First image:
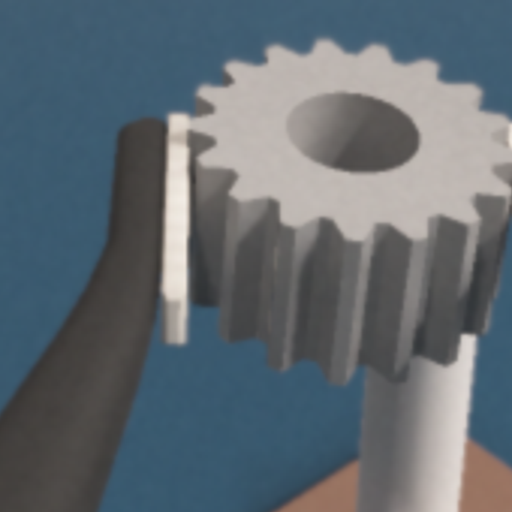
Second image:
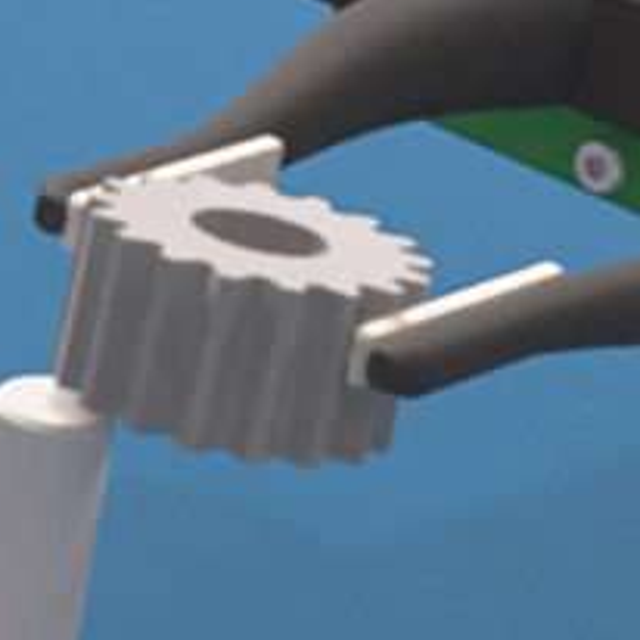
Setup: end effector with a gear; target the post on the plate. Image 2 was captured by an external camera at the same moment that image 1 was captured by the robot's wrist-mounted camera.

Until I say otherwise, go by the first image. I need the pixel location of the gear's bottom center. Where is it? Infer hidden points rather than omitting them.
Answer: (337, 266)

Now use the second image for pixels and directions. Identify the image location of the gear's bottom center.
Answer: (221, 403)

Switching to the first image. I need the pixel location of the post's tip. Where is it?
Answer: (431, 228)

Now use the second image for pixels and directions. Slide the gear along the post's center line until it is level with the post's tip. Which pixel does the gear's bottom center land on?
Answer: (218, 422)

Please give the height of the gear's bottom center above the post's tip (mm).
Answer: 2 mm

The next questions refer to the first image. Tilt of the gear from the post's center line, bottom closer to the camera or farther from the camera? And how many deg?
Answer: farther, 6 degrees

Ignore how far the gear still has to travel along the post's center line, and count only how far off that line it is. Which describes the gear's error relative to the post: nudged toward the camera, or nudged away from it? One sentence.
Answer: It's nudged toward the camera.

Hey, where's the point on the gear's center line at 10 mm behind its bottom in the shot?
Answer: (347, 173)

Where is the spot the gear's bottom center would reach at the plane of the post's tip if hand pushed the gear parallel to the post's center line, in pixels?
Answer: (335, 282)

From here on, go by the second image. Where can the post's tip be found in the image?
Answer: (55, 400)

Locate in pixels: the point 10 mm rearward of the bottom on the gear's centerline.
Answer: (248, 285)

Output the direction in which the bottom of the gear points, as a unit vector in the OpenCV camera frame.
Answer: [-0.20, 0.92, 0.35]

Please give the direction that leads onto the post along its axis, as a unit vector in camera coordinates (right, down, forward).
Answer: [-0.15, 0.89, 0.44]

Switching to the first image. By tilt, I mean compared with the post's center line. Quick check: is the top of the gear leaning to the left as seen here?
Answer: No.

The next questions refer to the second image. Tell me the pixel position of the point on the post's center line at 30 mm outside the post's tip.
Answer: (116, 46)
